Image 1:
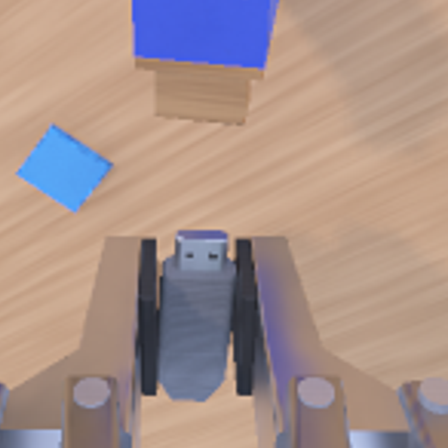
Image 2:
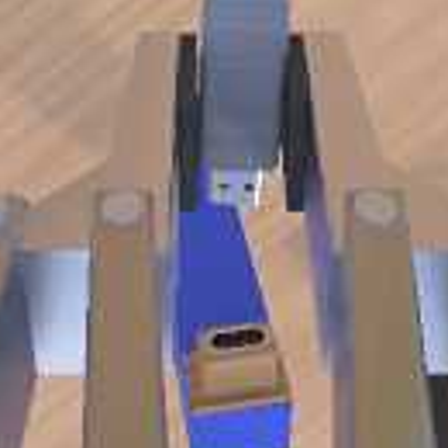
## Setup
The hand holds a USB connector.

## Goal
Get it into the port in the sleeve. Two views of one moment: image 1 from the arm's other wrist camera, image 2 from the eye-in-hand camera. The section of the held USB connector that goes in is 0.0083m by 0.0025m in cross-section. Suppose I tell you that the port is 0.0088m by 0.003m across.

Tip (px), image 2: (234, 200)
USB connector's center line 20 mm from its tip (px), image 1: (194, 322)
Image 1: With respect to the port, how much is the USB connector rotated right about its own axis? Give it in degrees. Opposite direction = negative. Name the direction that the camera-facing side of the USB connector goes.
10.8
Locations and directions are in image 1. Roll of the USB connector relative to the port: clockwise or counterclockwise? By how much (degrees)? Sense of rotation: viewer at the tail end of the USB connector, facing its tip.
10.8° clockwise
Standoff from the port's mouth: 24.5 mm
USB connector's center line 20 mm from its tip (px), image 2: (241, 85)
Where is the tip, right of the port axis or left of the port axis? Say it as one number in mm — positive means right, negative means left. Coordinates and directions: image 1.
0.6
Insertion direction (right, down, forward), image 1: [0.00, -0.86, -0.51]
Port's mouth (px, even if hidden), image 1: (202, 111)
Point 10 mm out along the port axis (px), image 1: (200, 173)
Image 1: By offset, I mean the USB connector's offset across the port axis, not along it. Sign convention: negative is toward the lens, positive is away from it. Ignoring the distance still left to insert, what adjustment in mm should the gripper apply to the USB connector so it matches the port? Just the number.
-4.7
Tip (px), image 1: (202, 234)
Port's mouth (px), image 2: (237, 339)
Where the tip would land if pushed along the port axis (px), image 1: (207, 94)
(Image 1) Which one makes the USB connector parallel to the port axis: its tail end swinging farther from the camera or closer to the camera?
Closer
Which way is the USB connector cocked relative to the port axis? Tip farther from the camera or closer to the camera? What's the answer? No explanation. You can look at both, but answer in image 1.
Closer
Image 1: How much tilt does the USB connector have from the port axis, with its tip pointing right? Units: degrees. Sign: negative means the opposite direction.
2.0
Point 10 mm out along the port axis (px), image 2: (239, 293)
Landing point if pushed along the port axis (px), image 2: (231, 314)
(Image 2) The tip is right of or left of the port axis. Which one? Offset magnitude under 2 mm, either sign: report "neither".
neither
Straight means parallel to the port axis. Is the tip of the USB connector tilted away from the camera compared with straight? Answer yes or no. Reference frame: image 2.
no
